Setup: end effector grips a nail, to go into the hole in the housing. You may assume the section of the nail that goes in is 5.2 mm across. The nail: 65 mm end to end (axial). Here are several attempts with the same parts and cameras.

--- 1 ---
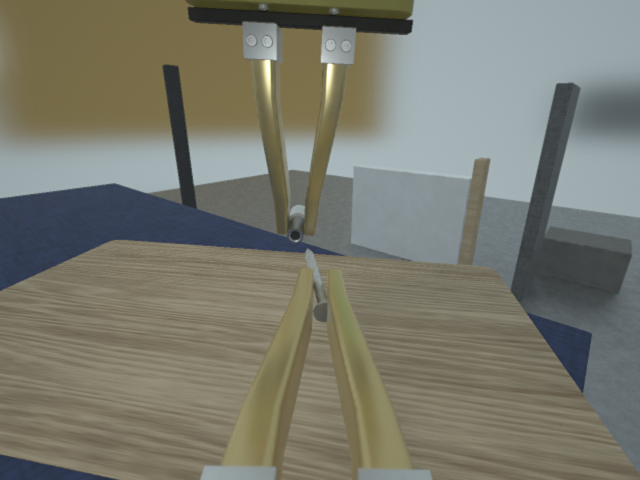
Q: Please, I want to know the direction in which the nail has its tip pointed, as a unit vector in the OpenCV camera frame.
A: [-0.16, -0.43, 0.89]

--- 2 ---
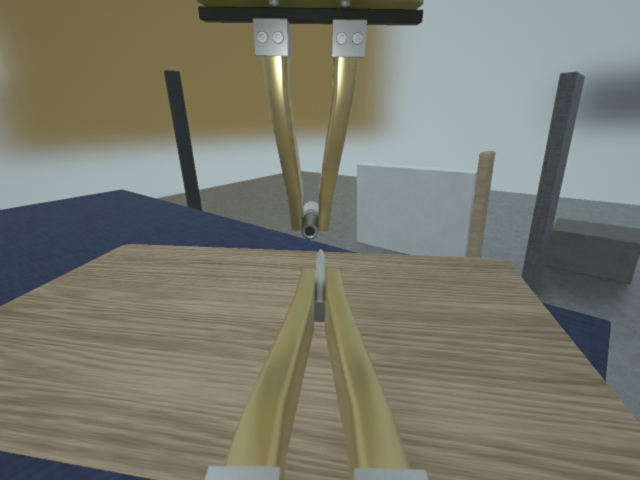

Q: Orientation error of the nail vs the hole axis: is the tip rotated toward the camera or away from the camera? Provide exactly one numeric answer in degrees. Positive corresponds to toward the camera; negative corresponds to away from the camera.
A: 0

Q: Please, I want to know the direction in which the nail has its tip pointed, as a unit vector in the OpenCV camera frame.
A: [0.01, -0.42, 0.91]

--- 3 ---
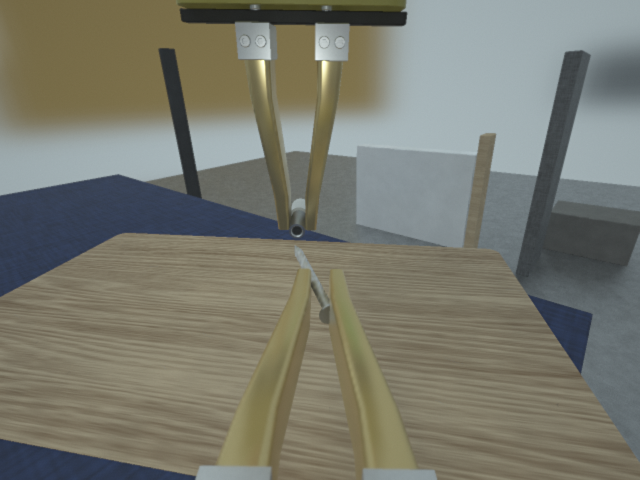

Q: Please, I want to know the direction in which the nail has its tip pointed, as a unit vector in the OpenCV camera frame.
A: [-0.32, -0.47, 0.82]

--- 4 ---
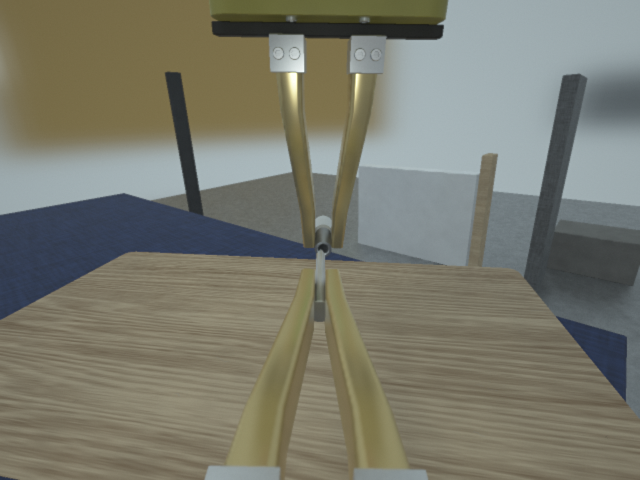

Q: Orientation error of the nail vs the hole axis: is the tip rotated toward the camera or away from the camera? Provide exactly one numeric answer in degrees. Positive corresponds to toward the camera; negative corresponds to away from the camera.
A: 0

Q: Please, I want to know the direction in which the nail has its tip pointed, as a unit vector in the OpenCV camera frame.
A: [0.01, -0.42, 0.91]

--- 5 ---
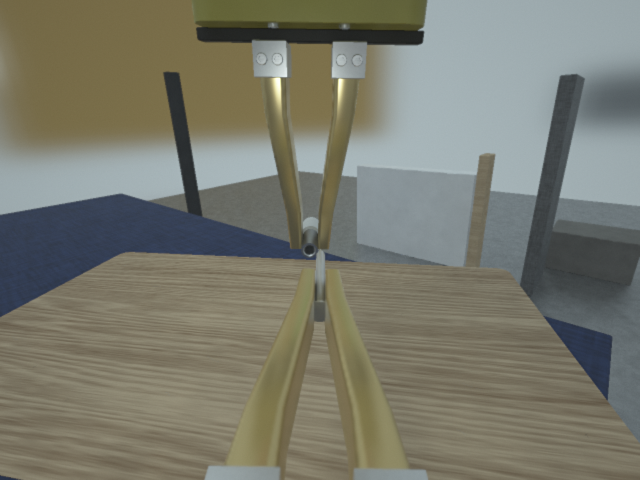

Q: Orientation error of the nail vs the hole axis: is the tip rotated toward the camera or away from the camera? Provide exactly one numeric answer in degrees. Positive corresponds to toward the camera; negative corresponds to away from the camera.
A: 0

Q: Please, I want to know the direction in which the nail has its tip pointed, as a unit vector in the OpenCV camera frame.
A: [0.01, -0.42, 0.91]

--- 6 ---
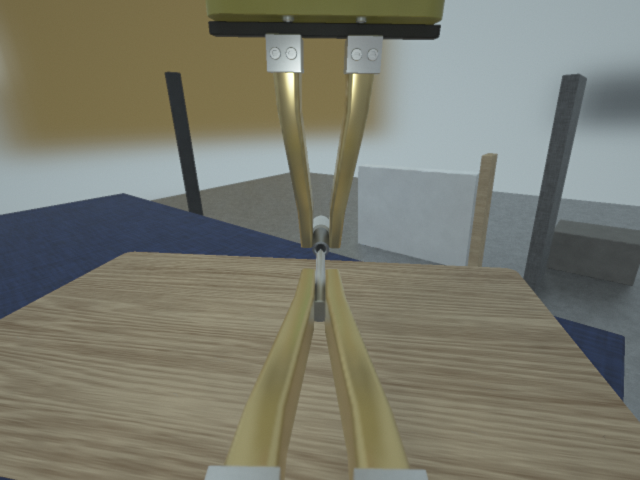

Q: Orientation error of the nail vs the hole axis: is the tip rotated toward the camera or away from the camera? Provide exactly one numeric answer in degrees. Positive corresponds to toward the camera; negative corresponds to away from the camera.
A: 0

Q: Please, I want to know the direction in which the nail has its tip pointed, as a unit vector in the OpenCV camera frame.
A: [0.01, -0.42, 0.91]

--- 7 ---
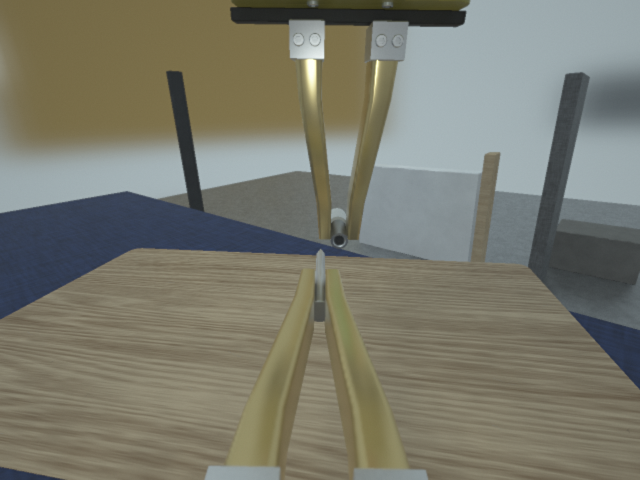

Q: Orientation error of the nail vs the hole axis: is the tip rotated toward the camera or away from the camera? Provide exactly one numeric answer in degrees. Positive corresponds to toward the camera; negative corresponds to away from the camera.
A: 0

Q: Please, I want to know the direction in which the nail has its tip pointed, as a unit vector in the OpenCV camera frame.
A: [0.01, -0.42, 0.91]

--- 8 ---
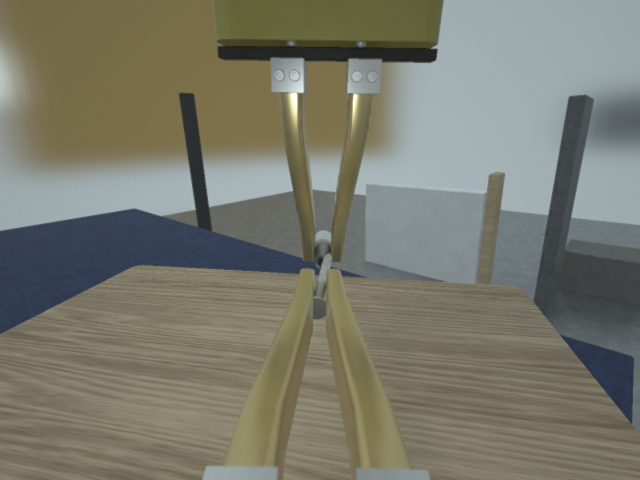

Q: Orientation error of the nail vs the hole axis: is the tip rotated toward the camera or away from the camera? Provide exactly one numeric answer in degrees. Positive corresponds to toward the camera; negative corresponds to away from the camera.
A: -1

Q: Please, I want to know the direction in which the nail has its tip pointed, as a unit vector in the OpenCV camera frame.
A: [0.12, -0.35, 0.93]
